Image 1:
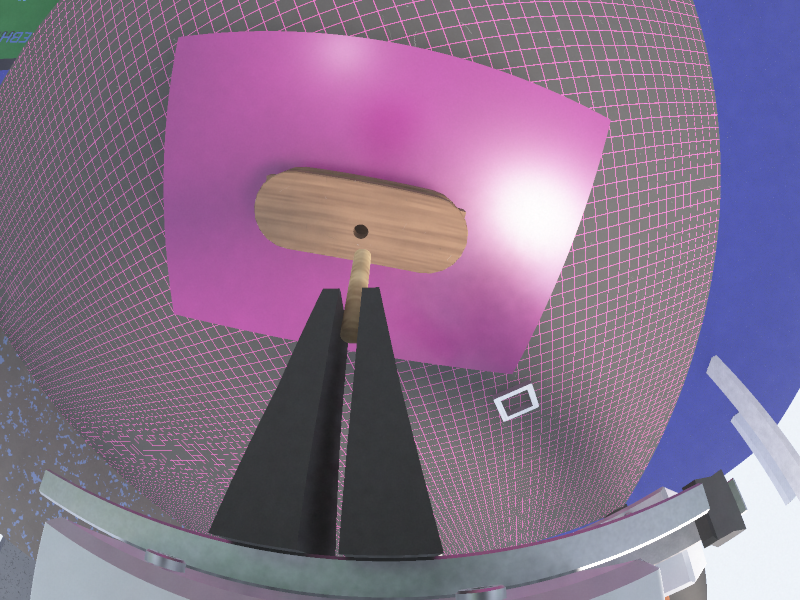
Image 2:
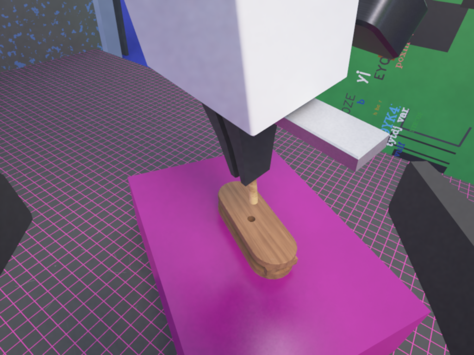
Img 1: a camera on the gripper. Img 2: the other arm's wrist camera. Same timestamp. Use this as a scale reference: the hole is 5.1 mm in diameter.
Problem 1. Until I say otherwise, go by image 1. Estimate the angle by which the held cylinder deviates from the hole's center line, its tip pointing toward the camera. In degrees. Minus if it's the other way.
10.3
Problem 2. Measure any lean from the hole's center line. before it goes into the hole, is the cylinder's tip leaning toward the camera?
yes
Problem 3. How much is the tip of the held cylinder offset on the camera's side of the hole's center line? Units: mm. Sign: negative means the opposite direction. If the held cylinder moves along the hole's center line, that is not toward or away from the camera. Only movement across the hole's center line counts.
-1.3
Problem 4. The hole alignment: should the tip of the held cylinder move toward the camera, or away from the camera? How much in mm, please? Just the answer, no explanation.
Toward, 1.3 mm
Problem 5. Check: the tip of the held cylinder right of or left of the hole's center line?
Right
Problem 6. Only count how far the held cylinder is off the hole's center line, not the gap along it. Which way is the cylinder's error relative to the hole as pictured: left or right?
Right
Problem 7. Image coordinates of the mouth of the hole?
(360, 231)
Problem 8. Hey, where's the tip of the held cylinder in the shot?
(362, 256)
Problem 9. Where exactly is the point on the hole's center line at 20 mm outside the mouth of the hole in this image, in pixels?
(354, 252)
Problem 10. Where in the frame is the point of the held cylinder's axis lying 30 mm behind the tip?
(352, 329)
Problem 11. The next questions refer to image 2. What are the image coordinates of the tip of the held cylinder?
(253, 201)
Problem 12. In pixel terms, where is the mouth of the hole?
(251, 218)
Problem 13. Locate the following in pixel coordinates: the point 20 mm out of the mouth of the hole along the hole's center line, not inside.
(254, 195)
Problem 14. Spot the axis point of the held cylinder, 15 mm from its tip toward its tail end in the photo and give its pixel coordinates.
(252, 183)
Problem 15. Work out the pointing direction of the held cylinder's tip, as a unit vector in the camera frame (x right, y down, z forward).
[0.09, 0.70, 0.71]
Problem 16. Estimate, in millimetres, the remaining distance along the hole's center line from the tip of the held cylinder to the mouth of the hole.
17.9 mm
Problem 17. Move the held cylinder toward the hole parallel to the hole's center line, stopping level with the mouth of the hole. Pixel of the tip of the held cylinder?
(251, 222)
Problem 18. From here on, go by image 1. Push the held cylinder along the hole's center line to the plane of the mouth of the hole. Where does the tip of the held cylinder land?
(366, 236)
